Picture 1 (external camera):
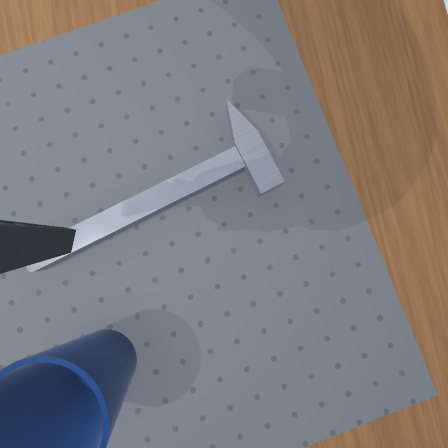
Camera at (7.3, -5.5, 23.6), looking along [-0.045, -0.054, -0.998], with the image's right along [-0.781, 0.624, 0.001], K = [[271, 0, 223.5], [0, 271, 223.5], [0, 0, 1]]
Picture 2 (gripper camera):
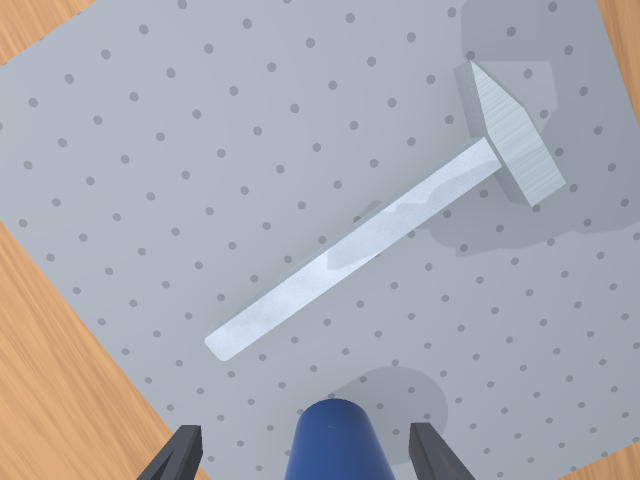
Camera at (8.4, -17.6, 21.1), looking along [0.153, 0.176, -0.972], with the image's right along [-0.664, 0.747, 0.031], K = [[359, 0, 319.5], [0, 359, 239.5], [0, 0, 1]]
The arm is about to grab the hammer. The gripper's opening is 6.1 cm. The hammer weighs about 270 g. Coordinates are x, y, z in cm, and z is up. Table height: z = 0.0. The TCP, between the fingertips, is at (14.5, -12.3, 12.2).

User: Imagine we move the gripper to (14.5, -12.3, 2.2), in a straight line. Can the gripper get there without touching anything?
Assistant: Yes
